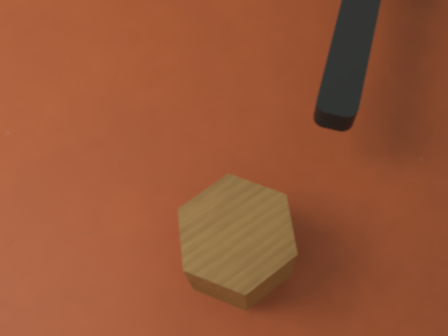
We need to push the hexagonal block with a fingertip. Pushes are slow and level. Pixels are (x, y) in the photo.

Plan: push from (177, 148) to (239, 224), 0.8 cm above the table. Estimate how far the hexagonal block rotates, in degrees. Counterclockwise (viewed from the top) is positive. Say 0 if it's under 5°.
-29
